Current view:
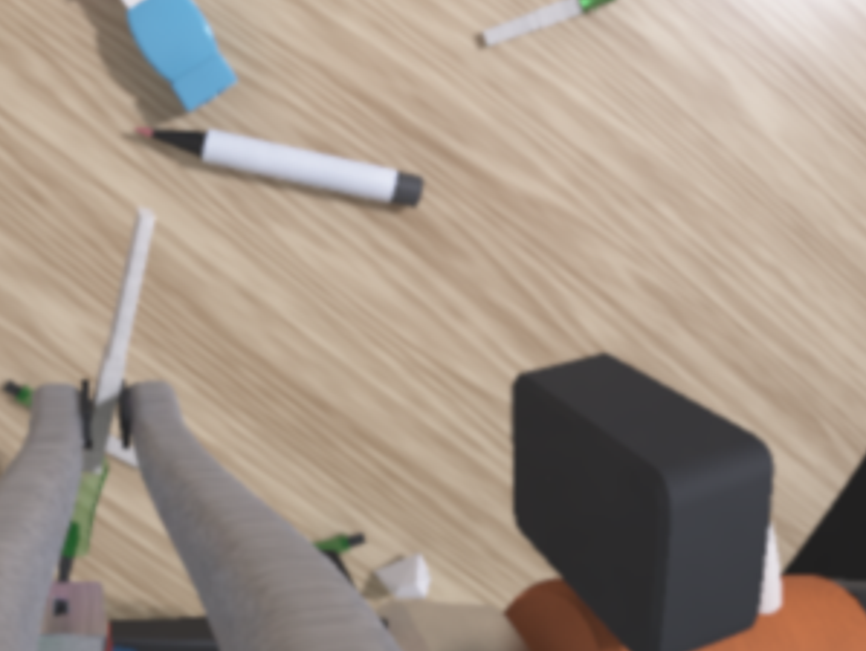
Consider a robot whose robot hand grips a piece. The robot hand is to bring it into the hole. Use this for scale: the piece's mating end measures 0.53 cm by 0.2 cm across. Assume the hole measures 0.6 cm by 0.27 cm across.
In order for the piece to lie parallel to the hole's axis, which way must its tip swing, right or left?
right
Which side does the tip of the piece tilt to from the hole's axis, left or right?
left
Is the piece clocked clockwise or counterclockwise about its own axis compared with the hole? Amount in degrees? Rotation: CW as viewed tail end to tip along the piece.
Hard to tell from this view: probably between 16° clockwise and 27° counterclockwise. I'd look again from closer, or from another side.
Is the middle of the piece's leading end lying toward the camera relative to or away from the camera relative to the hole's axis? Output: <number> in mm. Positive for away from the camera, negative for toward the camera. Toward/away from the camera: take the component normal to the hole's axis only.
1
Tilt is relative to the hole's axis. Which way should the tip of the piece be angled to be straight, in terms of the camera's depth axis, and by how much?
Toward the camera, 2°
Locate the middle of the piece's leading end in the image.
(62, 576)
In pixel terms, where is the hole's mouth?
(60, 606)
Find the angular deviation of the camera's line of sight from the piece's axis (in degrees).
58
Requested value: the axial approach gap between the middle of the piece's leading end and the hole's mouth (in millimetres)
5
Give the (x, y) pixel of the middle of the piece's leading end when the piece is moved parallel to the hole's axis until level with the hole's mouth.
(61, 601)
